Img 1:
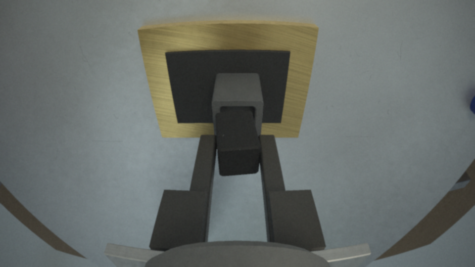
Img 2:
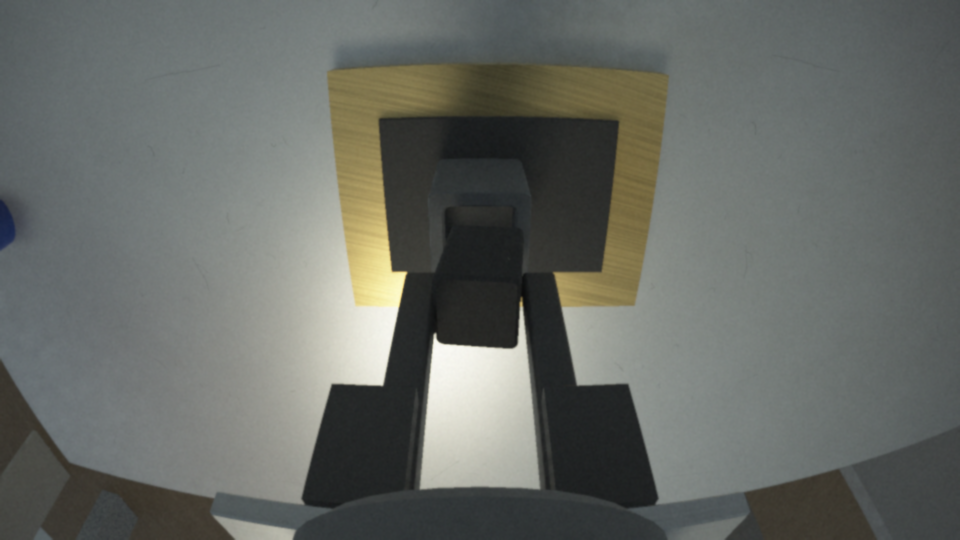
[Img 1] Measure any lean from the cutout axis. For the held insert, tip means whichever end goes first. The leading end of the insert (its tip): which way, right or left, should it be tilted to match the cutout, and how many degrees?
Right, 6°

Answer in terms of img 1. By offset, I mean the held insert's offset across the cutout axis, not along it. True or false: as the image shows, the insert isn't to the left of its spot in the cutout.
False

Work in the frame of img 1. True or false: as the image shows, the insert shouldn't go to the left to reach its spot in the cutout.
True

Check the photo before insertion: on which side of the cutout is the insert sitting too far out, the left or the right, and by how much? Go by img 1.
The left, 2.9 mm

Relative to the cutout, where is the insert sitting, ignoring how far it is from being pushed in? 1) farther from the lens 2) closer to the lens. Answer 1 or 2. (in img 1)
2

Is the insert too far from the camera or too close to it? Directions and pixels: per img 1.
Too close to the camera, by 3.2 mm.
